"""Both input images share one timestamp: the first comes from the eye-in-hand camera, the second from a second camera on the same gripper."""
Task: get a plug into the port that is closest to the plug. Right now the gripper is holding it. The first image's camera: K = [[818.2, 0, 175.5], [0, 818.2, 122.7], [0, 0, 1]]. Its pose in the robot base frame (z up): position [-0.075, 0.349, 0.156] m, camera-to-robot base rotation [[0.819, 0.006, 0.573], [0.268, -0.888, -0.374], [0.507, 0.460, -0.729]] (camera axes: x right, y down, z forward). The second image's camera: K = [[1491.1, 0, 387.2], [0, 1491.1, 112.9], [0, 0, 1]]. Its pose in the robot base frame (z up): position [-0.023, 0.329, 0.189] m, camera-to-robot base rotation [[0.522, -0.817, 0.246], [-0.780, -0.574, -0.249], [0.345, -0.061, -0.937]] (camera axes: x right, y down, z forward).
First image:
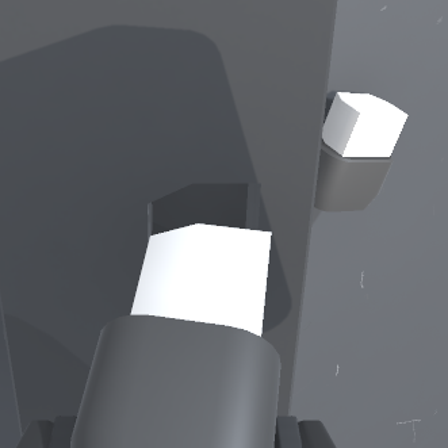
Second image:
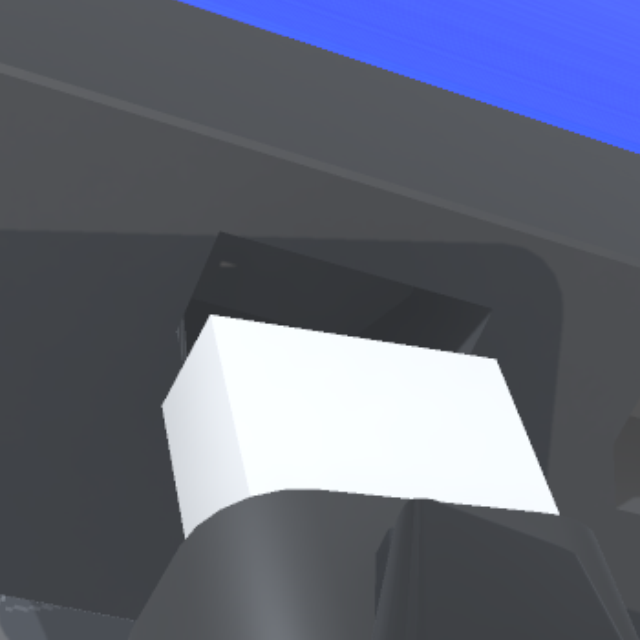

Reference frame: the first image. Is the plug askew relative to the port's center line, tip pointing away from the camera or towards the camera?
Towards
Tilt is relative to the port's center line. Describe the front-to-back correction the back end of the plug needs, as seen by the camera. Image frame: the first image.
Leaning toward the camera
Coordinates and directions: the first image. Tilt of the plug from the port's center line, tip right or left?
Right
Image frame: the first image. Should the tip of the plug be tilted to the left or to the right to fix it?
The tip should be tilted to the left.
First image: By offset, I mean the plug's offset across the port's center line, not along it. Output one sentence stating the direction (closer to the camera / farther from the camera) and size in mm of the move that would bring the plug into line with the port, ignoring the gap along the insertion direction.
Move it 1.8 mm farther from the camera.
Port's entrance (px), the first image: (202, 248)
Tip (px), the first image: (208, 280)
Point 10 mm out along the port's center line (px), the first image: (205, 306)
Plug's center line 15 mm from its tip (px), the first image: (188, 396)
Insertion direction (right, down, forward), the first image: [0.00, -0.53, 0.85]
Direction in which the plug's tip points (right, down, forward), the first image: [0.17, -0.66, 0.73]
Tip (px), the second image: (315, 407)
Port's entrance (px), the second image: (322, 351)
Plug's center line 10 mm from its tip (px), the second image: (351, 535)
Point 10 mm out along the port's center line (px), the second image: (343, 441)
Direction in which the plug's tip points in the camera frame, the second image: [-0.25, -0.61, 0.75]
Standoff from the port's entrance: 7.7 mm
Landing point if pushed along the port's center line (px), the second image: (301, 339)
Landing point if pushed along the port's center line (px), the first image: (206, 237)
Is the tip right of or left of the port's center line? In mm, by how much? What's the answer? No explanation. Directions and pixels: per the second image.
Left, 1.3 mm
